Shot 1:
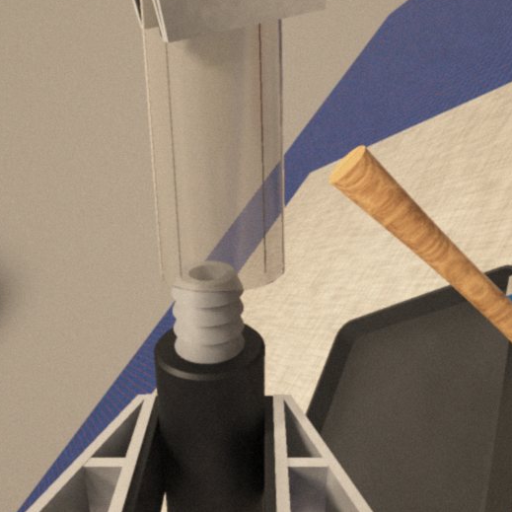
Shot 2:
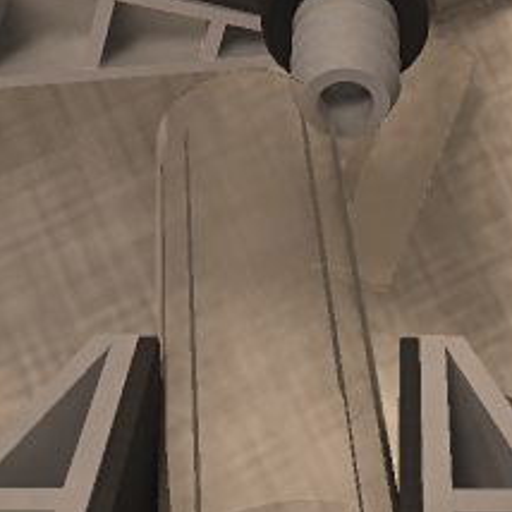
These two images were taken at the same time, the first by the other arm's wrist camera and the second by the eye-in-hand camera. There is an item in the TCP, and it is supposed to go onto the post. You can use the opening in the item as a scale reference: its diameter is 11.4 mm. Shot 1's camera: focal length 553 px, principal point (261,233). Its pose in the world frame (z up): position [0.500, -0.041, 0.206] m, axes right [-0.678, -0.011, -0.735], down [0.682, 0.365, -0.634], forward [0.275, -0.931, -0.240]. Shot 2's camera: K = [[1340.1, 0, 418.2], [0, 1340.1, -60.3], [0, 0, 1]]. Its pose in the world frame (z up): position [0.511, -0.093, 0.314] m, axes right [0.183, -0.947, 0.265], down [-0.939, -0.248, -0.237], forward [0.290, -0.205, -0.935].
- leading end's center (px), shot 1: (223,271)
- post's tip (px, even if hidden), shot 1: (206,272)
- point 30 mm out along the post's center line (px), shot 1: (198,65)
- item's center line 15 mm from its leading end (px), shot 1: (218,158)
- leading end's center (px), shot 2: (246,138)
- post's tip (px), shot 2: (345,103)
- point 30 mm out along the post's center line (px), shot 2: (344,349)
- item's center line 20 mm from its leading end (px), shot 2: (260,300)
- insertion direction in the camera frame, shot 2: [-0.04, -0.53, 0.85]
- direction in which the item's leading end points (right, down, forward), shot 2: [-0.16, -0.53, 0.83]
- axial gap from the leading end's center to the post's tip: 4 mm
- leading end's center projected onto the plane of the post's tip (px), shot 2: (249,109)
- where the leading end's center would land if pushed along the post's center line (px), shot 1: (224,300)
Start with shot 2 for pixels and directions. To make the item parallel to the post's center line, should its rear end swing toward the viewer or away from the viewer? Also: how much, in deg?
0 deg
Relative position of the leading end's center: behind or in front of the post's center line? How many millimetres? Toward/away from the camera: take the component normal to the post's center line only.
1 mm behind
